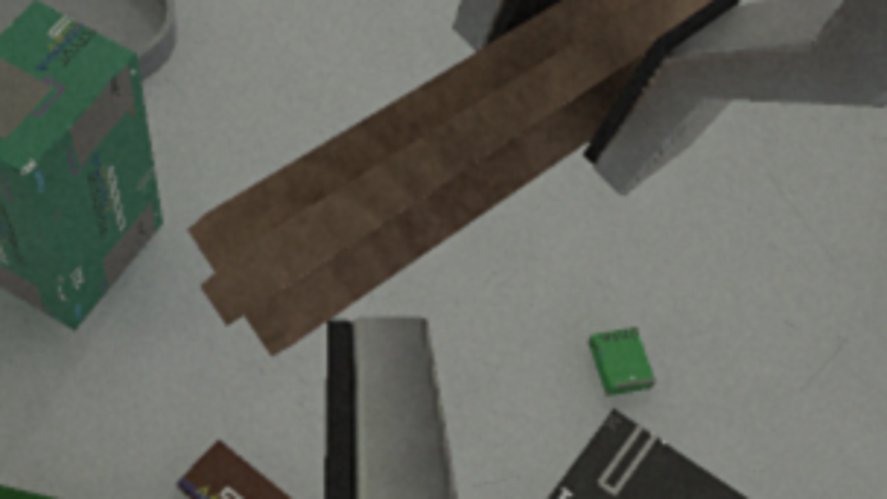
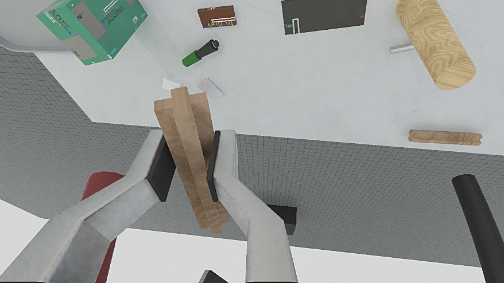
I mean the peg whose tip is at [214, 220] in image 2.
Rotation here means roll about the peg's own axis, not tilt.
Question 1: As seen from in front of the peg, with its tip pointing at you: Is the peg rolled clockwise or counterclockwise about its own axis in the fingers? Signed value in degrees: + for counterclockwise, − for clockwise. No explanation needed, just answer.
-19
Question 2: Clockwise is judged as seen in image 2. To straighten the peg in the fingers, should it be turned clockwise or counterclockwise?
Clockwise
